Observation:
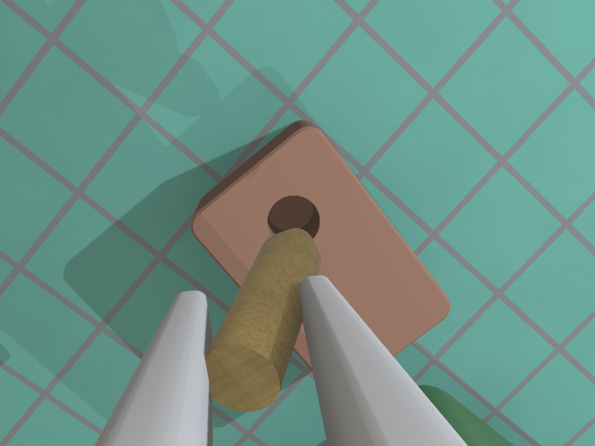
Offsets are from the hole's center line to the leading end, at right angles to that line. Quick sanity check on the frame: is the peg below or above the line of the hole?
Above
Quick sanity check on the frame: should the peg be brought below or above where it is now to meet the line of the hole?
Below
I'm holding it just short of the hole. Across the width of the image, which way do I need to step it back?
To the right.
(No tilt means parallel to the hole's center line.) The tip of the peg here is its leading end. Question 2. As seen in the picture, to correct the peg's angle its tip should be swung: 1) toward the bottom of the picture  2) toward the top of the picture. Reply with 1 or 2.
1
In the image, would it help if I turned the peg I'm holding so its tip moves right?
No
